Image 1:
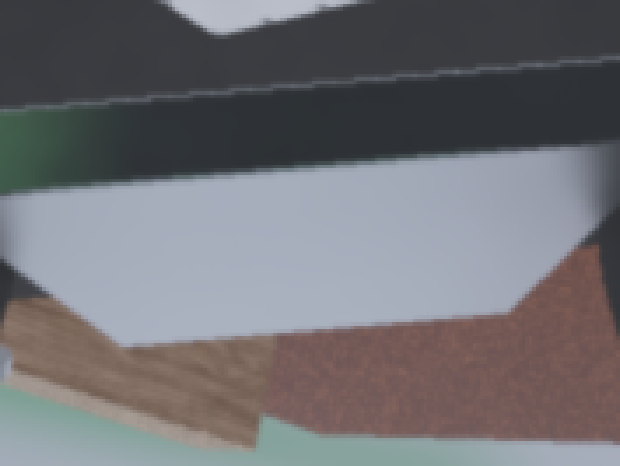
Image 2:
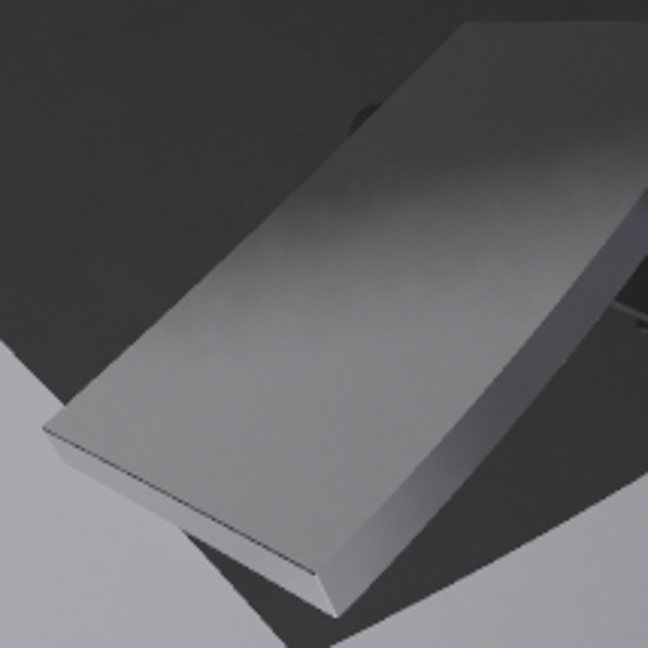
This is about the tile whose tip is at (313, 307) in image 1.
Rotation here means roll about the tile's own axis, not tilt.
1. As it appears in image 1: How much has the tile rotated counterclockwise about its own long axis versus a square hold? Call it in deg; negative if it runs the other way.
4.8
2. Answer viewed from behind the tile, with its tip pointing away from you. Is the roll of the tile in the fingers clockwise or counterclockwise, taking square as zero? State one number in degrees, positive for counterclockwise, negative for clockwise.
4.8
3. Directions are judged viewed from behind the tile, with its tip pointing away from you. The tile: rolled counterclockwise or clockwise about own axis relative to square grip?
Counterclockwise
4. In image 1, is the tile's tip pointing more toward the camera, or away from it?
Away
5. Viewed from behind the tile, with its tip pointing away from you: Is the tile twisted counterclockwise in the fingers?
Yes
